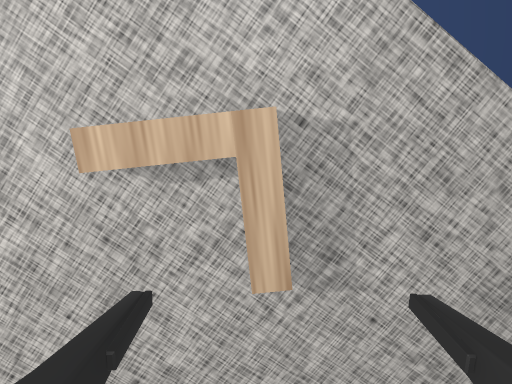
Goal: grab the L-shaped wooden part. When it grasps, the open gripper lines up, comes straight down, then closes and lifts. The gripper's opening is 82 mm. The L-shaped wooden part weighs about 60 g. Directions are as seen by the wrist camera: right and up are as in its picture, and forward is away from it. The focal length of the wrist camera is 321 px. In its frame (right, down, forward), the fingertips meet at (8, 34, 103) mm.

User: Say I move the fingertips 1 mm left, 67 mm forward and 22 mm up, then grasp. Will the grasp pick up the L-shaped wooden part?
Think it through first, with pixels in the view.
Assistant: Open fingertips: (190, 213) and (346, 215)
Their height above the table: 22 mm
Way in: clear.
The fingers overlap it by 4 mm from their tips.
Width at the pads: 22 mm
Once gripped, the pads press on it about 10° from head-on.
Weight: about 60 g
Center of mass: (218, 174), 32 mm horizontally from the middle of where it's gripped
The pads can hold that.
Answer: Yes.
